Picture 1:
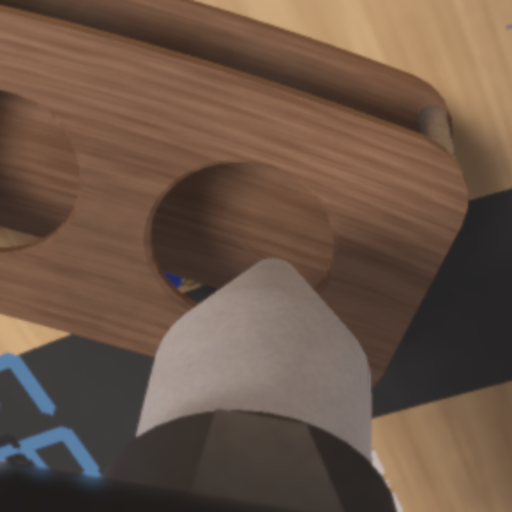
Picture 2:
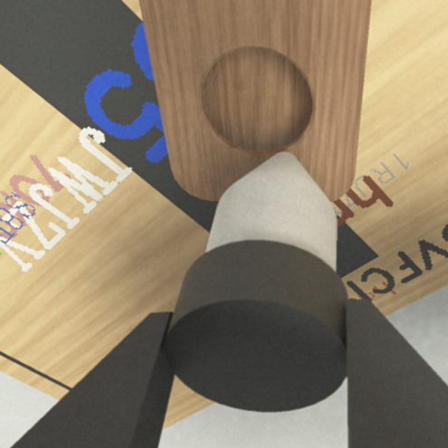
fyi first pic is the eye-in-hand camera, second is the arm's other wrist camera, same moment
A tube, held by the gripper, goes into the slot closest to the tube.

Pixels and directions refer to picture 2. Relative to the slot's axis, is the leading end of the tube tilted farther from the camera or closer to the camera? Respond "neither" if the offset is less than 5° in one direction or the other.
neither
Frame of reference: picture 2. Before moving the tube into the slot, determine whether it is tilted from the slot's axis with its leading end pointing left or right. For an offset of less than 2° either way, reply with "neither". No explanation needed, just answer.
neither
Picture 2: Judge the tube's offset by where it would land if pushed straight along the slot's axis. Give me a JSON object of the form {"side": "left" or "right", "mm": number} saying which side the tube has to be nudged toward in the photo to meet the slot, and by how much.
{"side": "left", "mm": 9.3}
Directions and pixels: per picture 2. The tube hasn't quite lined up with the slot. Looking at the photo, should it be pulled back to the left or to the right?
It should be pulled back to the left.
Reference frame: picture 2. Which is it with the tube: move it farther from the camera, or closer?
Move it closer to the camera, 2.4 mm.
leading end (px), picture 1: [273, 278]
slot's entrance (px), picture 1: [240, 247]
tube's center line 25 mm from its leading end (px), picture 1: [260, 389]
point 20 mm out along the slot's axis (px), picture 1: [228, 315]
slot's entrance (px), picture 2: [256, 106]
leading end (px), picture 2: [284, 163]
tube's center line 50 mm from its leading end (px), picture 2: [264, 312]
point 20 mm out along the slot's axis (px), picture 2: [248, 146]
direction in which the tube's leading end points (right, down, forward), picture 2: [0.06, -0.75, 0.66]
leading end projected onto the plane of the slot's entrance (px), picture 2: [289, 121]
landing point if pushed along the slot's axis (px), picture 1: [282, 210]
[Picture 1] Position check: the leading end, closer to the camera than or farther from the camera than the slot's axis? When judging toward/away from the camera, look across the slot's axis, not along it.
closer
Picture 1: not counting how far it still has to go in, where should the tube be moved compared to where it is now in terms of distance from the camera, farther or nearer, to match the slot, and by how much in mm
farther, 7.9 mm
